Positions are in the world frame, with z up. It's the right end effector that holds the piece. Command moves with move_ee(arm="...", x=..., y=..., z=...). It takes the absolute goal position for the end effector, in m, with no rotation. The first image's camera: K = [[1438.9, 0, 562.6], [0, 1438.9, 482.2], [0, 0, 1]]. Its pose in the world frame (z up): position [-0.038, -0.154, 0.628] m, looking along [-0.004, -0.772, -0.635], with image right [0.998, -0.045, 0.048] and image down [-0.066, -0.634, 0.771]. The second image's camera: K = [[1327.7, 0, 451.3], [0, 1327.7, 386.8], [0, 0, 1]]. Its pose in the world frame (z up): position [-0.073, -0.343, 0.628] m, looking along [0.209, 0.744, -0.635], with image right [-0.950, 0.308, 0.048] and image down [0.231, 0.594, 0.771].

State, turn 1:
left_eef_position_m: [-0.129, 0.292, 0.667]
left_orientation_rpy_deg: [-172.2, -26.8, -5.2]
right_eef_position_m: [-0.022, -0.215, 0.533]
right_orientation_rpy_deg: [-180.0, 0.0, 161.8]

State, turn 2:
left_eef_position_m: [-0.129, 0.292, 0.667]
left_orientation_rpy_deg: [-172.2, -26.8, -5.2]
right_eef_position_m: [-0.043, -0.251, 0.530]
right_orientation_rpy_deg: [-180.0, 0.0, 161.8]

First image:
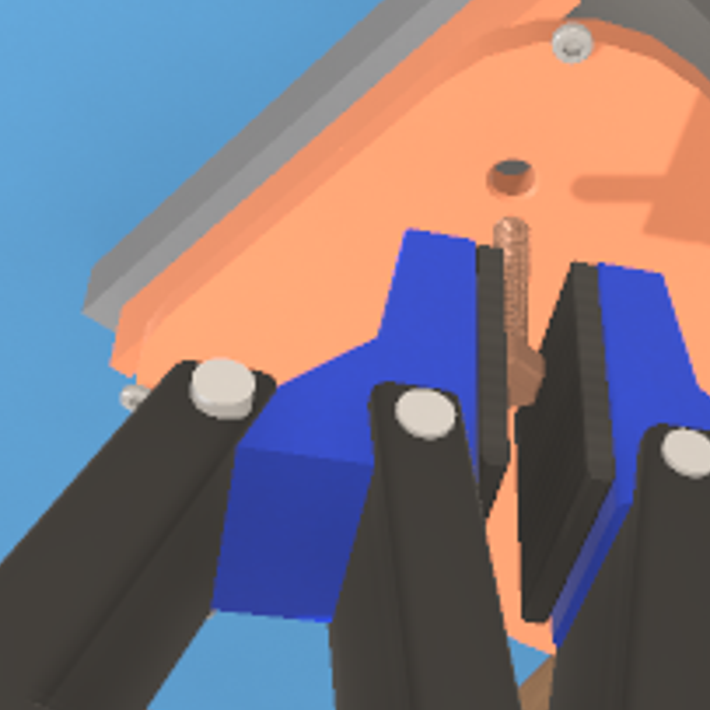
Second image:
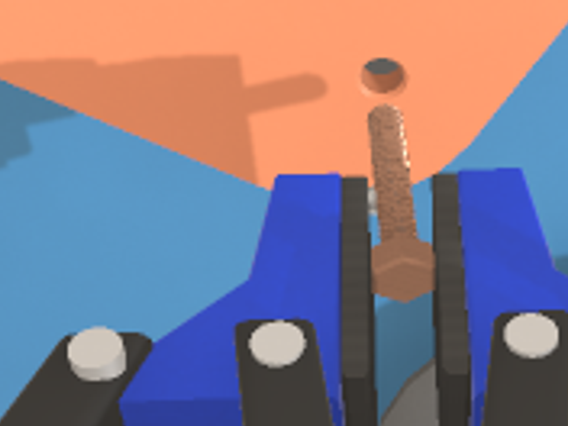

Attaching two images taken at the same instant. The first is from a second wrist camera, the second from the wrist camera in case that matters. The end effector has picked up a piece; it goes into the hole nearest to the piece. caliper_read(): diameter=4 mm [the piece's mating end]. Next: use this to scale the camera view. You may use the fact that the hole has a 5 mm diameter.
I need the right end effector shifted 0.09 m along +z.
move_ee(arm="right", x=-0.043, y=-0.251, z=0.620)
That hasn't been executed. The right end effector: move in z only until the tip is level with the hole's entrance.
move_ee(arm="right", x=-0.043, y=-0.251, z=0.523)
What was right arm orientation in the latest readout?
[-180.0, 0.0, 161.8]
